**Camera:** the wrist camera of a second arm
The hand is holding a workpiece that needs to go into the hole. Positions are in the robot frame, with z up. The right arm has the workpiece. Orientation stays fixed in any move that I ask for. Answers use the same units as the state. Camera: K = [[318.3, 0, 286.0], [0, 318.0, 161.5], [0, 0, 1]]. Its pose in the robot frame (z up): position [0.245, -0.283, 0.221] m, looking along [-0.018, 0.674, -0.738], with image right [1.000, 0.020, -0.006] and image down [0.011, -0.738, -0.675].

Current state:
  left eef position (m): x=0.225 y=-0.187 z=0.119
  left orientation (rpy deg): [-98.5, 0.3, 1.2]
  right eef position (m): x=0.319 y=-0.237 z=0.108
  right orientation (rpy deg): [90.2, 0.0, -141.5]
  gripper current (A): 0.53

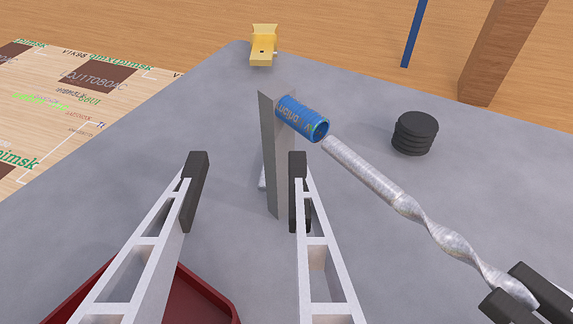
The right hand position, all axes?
x=0.319 y=-0.237 z=0.108
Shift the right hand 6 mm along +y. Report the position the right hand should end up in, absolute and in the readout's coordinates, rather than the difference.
x=0.319 y=-0.231 z=0.108
